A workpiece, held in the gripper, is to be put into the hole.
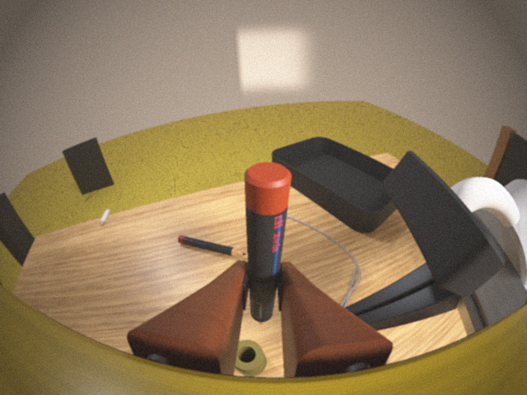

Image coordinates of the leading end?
(261, 323)

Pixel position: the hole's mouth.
(246, 354)

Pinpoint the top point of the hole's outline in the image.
(246, 346)

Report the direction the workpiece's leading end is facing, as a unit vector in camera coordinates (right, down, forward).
[-0.01, 0.78, 0.63]

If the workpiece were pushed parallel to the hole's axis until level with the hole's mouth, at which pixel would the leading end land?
(264, 346)

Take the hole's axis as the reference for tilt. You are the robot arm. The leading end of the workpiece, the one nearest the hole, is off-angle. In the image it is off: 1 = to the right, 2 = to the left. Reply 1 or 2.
2

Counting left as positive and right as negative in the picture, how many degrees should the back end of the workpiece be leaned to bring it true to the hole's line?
3°

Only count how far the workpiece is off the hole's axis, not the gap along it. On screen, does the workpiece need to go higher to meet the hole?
No

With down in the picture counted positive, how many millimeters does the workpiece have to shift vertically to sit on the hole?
7.6 mm

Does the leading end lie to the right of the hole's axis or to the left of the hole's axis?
right

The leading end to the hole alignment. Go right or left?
left

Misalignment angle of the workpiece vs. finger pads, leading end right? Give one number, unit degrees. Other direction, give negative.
-1
